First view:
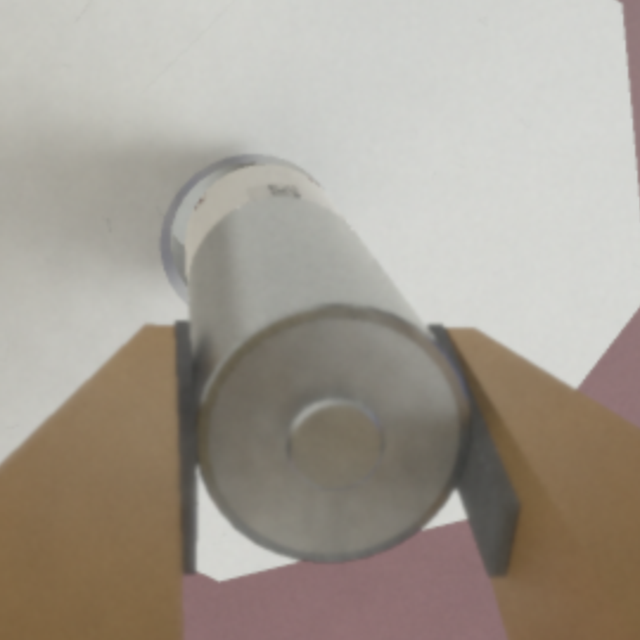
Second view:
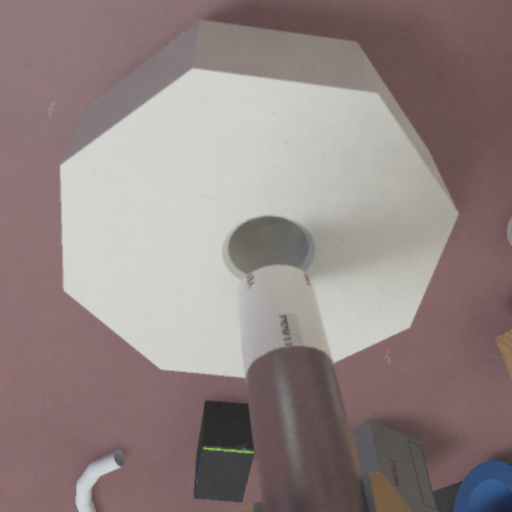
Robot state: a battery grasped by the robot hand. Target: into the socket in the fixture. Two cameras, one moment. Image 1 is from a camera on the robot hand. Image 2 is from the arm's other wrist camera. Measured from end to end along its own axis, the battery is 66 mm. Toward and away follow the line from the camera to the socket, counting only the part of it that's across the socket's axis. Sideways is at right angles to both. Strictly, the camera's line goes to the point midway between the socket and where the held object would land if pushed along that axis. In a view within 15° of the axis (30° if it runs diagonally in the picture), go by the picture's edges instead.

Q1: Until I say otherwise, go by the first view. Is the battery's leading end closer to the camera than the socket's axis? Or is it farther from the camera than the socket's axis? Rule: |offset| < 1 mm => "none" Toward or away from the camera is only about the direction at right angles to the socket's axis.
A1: Closer
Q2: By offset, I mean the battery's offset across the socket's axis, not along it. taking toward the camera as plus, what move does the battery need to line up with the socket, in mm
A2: -2.9 mm
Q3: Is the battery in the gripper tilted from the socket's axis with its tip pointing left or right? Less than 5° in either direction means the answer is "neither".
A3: neither
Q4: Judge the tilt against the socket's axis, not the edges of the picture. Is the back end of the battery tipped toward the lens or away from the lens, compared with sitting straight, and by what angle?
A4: Toward the lens, 7°
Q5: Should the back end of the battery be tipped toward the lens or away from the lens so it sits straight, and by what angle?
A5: Away from the lens, 7°
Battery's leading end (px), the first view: (263,243)
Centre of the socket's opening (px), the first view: (249,243)
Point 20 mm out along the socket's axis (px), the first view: (272,296)
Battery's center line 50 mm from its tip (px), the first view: (309,371)
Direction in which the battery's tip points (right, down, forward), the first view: [0.00, -0.32, 0.95]
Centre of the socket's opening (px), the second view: (268,252)
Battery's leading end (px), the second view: (274,292)
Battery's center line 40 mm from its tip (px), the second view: (304,452)
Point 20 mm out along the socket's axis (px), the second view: (271,311)
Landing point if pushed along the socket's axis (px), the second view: (272,262)
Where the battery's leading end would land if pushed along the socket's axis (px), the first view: (252,218)
